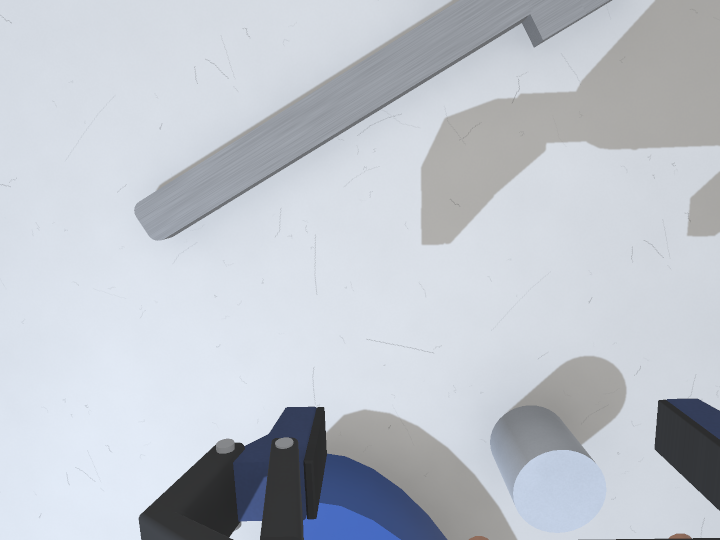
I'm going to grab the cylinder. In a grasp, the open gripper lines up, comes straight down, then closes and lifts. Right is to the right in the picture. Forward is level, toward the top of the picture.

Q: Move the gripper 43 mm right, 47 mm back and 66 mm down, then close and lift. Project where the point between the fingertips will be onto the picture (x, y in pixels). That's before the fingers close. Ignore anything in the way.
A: [544, 451]

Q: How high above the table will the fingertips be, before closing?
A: 16 mm

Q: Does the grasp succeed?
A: Yes.
